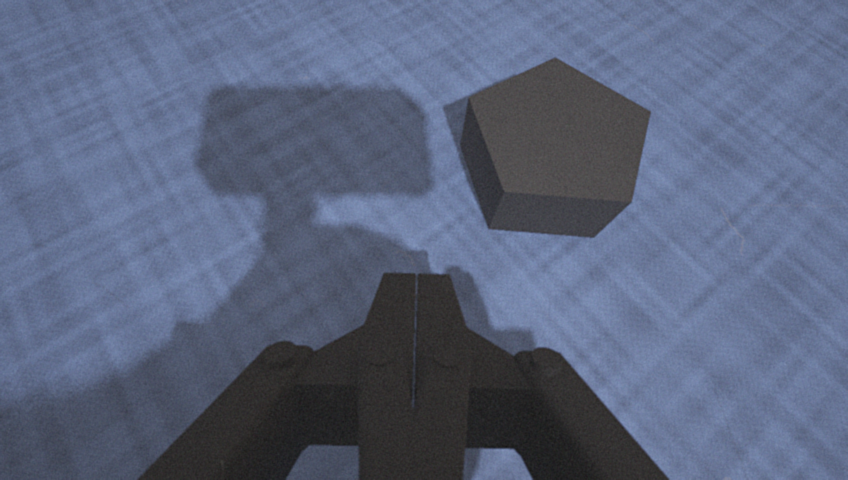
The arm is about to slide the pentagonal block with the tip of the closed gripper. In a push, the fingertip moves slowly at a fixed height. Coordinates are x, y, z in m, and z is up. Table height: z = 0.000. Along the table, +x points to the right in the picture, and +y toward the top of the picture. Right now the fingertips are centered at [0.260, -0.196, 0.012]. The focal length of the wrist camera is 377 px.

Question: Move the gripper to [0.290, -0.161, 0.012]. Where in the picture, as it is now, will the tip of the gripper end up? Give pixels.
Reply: [526, 173]

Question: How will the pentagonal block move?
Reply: It slides along with almost no turn.

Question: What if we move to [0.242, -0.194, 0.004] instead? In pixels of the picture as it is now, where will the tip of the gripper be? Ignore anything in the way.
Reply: [342, 298]

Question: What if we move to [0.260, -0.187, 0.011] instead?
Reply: [416, 264]
